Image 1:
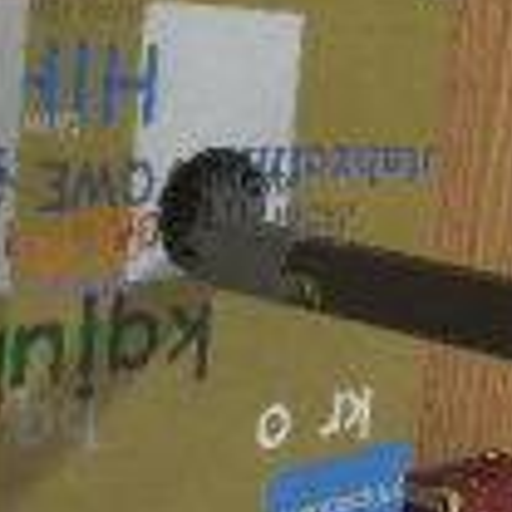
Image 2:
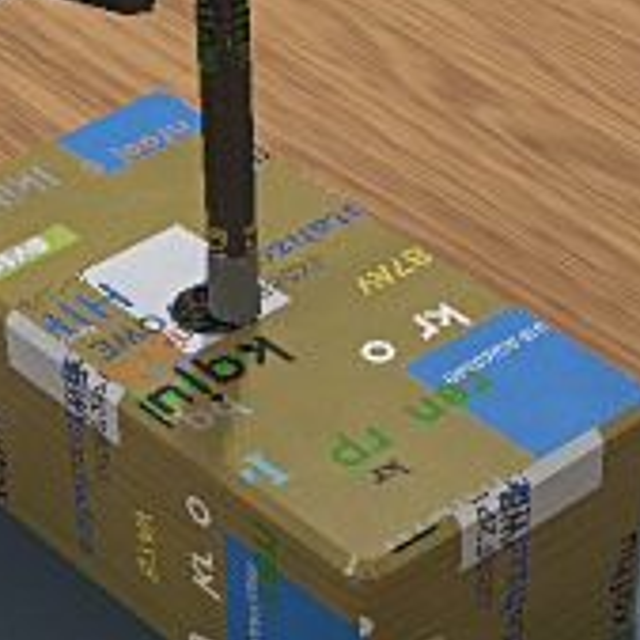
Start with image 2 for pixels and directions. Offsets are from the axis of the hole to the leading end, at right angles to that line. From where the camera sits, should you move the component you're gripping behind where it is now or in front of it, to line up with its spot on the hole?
Behind
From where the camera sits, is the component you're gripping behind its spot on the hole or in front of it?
In front
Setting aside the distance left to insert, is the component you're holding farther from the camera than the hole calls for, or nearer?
Nearer
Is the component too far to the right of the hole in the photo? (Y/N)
Y
